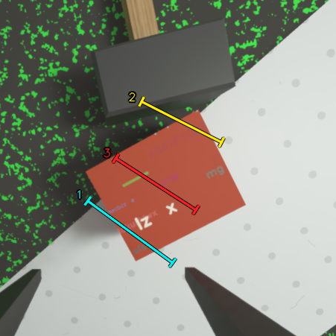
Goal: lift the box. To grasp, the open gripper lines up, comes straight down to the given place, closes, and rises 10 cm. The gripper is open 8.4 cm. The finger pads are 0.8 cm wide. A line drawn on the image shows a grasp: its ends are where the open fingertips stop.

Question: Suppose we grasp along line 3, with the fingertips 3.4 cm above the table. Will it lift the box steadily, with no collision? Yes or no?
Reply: No
